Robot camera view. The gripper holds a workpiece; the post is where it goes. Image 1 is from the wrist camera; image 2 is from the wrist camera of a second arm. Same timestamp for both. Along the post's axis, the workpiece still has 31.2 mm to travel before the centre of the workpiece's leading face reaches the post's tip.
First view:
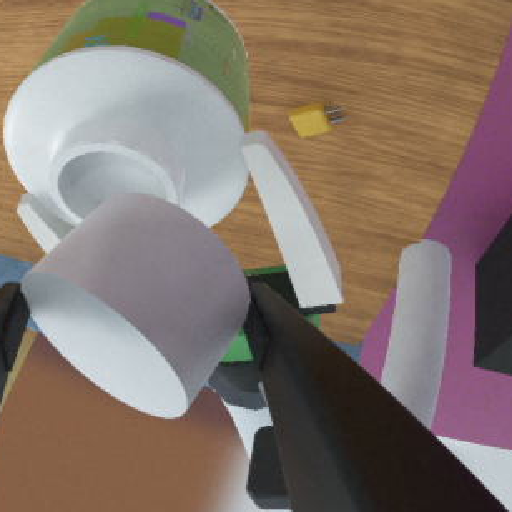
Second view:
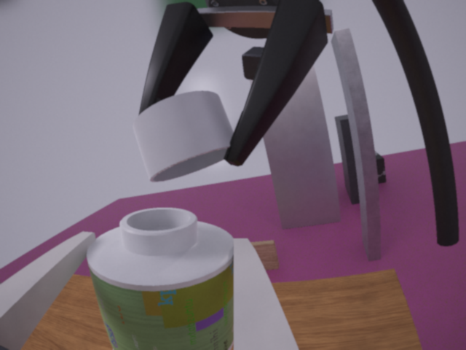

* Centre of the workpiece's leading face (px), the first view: (167, 270)
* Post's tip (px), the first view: (111, 194)
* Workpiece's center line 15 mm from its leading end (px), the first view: (134, 308)
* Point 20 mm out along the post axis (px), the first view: (97, 242)
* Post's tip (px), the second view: (158, 218)
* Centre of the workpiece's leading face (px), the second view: (195, 165)
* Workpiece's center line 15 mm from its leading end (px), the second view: (185, 139)
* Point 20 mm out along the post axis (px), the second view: (155, 184)
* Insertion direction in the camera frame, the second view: [0.00, 0.98, 0.18]
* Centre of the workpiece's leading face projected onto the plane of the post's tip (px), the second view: (197, 222)
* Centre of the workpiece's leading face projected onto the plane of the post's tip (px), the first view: (181, 188)
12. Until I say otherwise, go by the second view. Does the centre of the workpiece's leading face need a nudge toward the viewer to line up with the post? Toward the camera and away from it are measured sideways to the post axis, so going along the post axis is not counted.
No
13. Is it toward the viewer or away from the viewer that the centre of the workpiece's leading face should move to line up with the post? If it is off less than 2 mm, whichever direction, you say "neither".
Away
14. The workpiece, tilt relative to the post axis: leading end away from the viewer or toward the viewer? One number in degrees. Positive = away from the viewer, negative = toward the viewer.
-19
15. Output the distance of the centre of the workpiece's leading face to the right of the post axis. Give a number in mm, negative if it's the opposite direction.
21.7
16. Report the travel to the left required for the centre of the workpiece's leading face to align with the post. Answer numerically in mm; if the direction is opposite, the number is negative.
21.7
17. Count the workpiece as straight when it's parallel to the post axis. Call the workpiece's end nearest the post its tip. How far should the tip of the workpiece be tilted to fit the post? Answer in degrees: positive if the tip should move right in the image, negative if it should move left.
-17°
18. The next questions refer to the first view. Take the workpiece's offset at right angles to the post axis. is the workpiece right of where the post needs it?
yes
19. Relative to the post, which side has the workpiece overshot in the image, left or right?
Right
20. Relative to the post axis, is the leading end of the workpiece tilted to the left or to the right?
Right
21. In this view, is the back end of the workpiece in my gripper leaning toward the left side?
Yes
